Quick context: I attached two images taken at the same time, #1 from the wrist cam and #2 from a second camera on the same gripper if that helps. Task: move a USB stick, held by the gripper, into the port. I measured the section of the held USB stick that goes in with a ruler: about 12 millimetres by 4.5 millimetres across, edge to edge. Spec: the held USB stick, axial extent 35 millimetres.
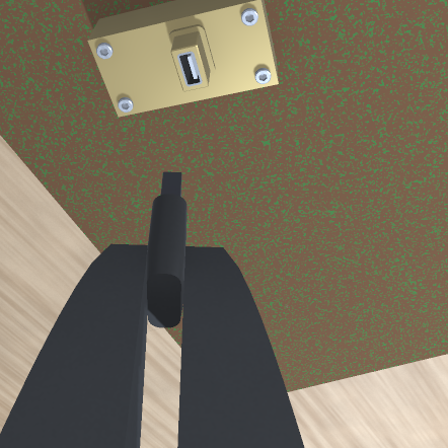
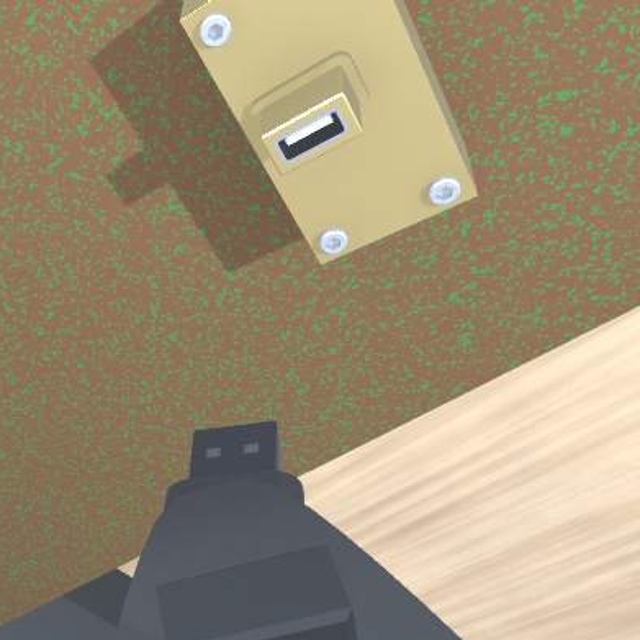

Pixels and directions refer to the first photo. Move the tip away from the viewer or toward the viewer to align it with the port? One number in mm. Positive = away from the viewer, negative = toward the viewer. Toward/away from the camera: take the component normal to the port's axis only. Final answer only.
11
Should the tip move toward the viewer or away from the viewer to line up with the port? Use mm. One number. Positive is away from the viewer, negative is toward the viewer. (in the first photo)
11
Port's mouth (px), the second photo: (310, 136)
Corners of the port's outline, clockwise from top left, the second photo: (277, 142), (335, 110), (345, 130), (287, 161)
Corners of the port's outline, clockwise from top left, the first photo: (179, 55), (191, 53), (200, 82), (188, 84)
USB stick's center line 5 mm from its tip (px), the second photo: (235, 458)
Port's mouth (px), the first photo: (189, 69)
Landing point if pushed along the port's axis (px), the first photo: (197, 42)
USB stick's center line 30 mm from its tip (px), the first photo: (165, 283)
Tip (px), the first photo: (172, 191)
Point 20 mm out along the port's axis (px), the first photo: (185, 94)
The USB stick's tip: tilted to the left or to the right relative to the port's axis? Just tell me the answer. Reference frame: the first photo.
Left
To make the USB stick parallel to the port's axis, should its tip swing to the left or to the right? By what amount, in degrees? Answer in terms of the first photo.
Right, 3.3°
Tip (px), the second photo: (236, 435)
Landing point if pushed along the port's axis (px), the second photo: (253, 140)
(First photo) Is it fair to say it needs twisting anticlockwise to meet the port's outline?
Yes
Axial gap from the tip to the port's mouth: 89 mm
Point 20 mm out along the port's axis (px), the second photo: (312, 187)
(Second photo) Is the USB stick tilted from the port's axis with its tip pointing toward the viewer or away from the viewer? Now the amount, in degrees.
Away, 3.3°
